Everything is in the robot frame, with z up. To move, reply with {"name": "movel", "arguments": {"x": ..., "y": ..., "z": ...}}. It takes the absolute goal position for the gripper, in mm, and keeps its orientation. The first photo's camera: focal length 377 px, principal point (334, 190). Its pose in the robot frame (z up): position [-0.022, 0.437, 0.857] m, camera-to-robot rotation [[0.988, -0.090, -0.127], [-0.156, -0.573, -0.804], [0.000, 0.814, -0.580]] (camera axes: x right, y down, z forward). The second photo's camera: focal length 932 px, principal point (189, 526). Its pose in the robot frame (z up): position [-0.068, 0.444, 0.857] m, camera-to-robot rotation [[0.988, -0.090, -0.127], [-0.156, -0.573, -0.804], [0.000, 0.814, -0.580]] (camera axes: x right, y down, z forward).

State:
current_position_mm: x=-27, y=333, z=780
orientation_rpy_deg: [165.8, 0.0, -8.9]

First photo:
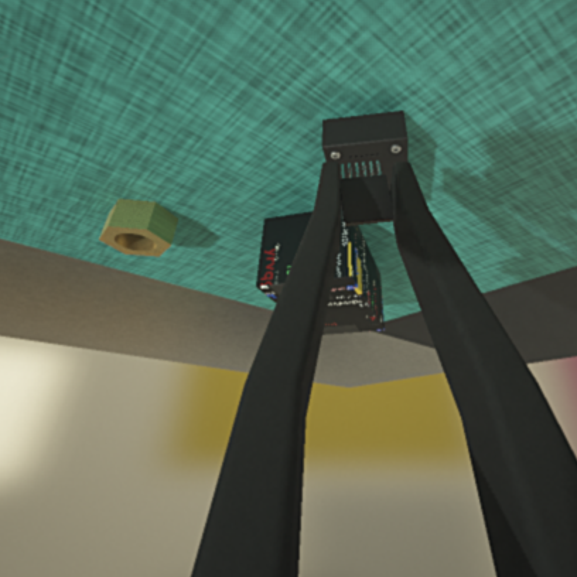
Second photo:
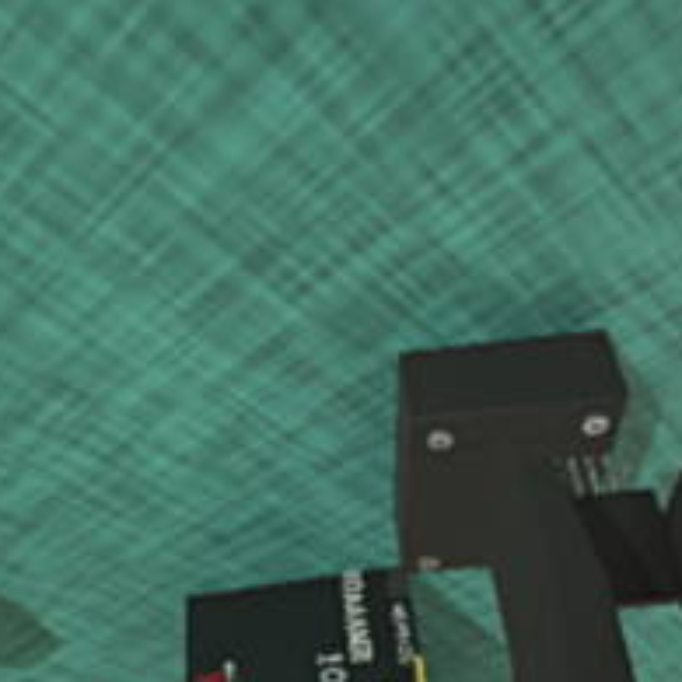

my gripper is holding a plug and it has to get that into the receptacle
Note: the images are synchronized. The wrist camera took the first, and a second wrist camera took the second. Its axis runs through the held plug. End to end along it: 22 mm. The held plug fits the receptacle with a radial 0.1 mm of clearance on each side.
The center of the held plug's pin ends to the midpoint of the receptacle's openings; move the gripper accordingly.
{"name": "movel", "arguments": {"x": -27, "y": 300, "z": 749}}
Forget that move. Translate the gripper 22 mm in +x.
{"name": "movel", "arguments": {"x": -5, "y": 333, "z": 780}}
